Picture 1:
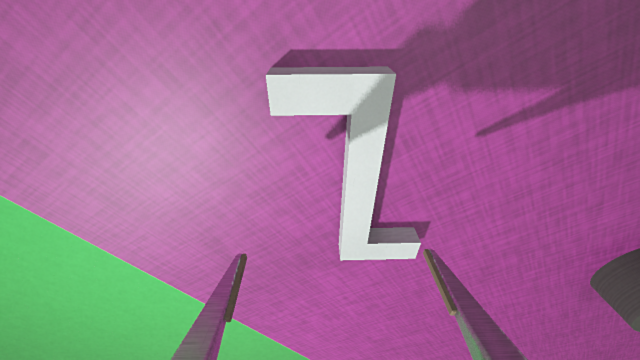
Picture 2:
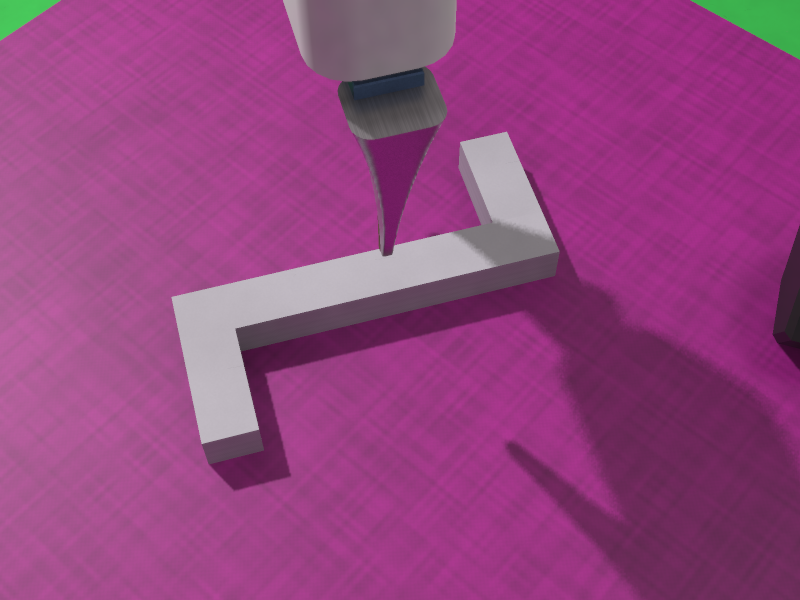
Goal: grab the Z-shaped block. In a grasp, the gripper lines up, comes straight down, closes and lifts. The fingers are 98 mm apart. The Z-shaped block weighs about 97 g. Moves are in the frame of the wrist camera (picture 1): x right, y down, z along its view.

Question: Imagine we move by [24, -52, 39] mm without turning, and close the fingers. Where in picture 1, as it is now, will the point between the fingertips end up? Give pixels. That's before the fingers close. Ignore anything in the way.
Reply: [365, 164]

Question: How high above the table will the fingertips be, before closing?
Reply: 11 mm

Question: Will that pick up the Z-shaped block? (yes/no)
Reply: yes
